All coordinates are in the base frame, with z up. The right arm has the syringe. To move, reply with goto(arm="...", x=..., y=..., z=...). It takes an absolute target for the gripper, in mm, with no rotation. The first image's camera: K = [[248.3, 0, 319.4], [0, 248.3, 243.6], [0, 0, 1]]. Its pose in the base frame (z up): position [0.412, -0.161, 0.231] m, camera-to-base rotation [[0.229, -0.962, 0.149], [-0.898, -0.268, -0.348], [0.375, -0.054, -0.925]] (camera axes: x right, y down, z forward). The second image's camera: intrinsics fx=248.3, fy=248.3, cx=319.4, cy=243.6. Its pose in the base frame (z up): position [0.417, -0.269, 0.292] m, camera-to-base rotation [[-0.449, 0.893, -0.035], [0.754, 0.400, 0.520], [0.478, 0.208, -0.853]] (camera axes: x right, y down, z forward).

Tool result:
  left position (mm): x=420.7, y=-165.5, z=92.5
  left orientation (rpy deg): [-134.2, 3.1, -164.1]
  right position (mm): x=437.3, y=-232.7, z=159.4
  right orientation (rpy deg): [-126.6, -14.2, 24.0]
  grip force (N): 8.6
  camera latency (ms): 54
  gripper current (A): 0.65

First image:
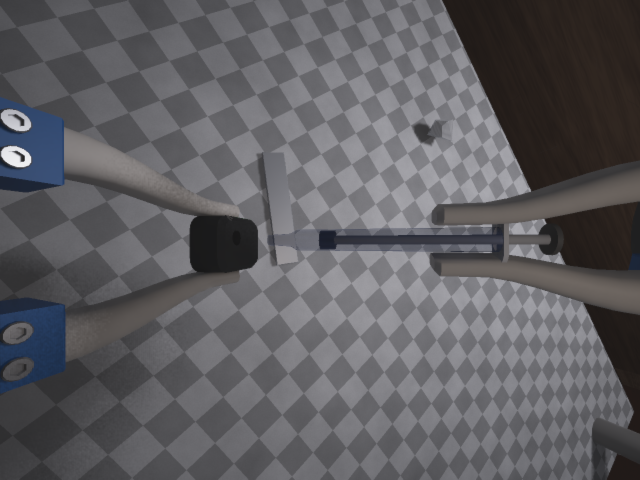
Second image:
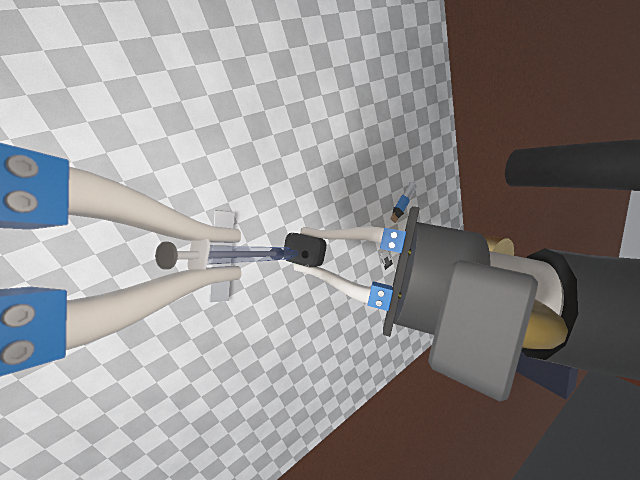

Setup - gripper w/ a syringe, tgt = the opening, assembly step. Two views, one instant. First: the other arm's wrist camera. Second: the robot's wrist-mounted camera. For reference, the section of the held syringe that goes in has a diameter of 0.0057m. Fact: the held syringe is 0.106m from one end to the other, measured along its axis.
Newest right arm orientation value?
[-126.6, -14.2, 24.0]
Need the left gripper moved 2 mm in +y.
goto(arm="left", x=420.7, y=-163.5, z=92.5)
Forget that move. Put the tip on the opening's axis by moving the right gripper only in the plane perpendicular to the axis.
goto(arm="right", x=438.5, y=-232.4, z=159.5)
